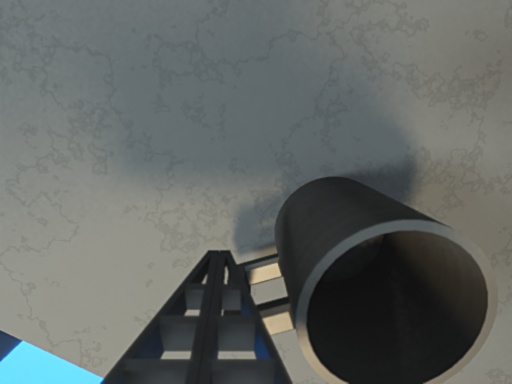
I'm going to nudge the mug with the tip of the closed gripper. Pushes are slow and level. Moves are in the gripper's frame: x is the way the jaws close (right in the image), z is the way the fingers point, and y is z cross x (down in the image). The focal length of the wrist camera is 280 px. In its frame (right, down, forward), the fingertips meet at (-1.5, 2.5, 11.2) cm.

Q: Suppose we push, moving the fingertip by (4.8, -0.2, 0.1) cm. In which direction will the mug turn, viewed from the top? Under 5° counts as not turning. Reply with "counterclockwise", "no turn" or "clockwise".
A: clockwise
